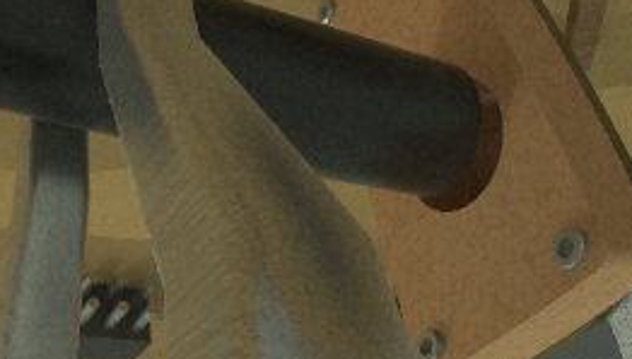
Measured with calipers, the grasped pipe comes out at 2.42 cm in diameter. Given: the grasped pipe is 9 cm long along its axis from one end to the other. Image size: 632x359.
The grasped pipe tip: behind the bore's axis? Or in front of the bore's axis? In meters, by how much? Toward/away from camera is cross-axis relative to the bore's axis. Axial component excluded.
0.0006 m behind
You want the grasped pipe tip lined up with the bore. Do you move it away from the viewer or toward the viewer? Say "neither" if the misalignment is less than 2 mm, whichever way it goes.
neither
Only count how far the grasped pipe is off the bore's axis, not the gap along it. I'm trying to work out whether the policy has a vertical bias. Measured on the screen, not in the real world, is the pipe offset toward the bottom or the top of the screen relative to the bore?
Top
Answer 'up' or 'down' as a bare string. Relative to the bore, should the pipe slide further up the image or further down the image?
down
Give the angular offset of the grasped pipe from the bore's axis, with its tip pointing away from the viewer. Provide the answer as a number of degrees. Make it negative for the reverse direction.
0
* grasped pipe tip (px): (433, 129)
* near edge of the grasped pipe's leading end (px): (479, 139)
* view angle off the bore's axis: 46°
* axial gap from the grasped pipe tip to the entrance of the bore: 0.0053 m
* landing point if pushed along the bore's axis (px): (453, 133)
